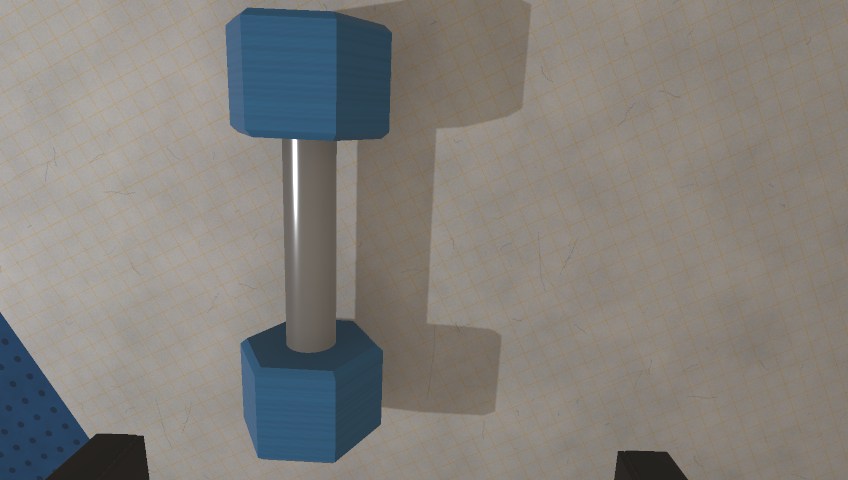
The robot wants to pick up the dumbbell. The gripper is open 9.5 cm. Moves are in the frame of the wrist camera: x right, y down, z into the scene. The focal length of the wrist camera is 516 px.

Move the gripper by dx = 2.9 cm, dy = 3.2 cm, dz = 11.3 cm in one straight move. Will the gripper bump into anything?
No

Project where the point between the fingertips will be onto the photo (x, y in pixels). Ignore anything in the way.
[470, 431]
